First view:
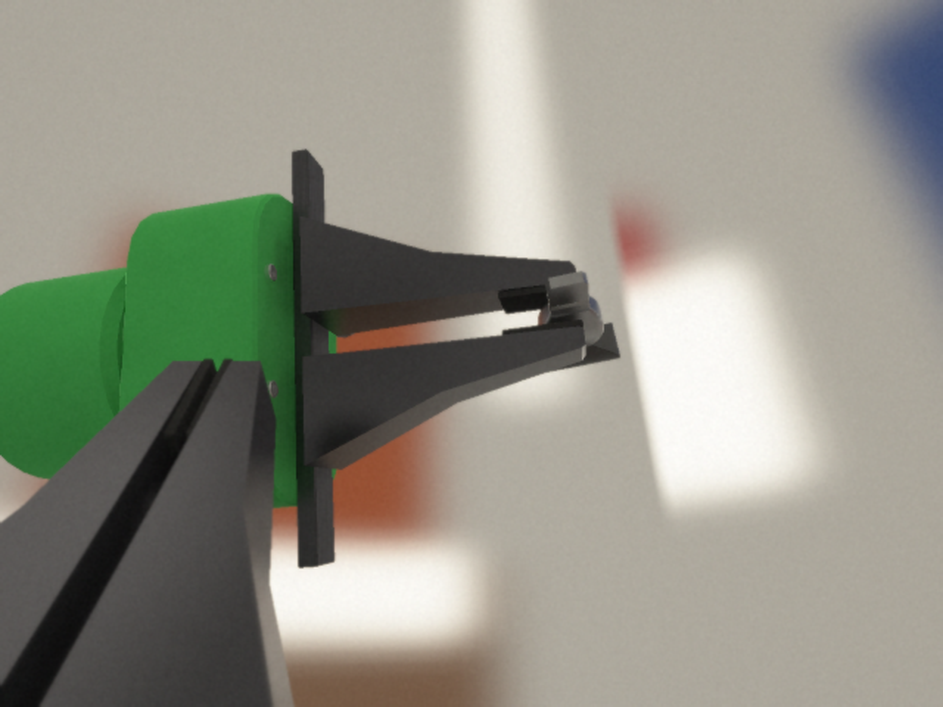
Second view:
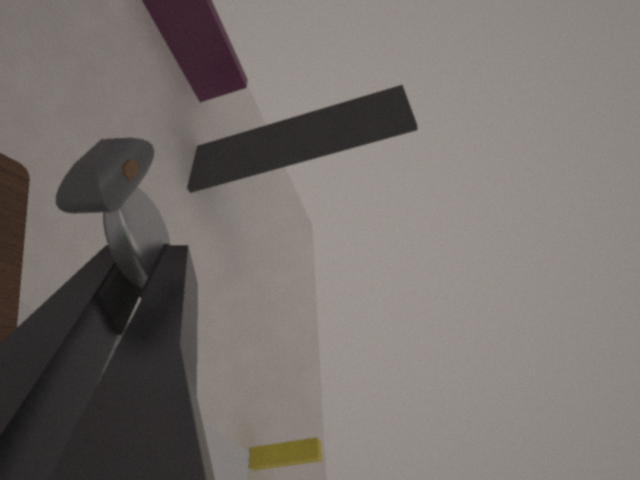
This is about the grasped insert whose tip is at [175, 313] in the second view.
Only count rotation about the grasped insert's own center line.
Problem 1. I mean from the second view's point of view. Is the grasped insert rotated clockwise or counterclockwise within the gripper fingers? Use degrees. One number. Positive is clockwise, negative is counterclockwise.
+5
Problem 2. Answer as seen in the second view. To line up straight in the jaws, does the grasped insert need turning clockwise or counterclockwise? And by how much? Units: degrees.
5° counterclockwise
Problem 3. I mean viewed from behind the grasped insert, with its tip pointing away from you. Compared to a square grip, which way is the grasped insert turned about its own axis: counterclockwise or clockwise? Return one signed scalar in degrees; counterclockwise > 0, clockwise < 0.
-5
